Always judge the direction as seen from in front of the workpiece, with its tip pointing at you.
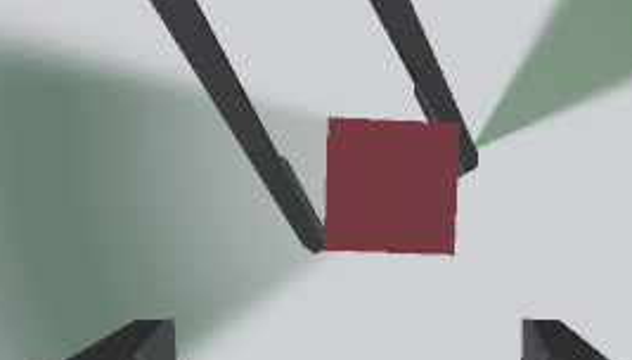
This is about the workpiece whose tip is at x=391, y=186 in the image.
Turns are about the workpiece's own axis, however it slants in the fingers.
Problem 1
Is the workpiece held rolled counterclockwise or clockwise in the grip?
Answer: clockwise
